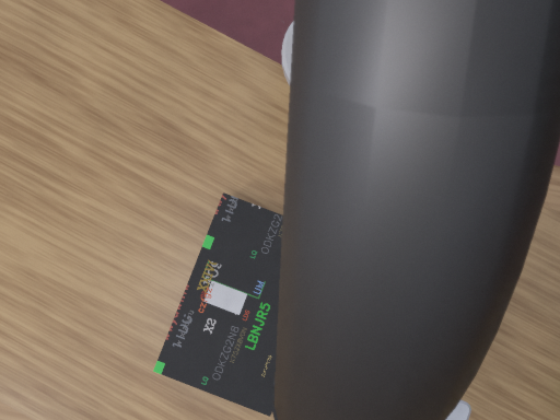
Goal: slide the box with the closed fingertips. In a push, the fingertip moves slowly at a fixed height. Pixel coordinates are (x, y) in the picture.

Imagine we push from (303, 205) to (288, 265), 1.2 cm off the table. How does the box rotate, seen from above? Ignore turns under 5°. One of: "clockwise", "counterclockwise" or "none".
clockwise
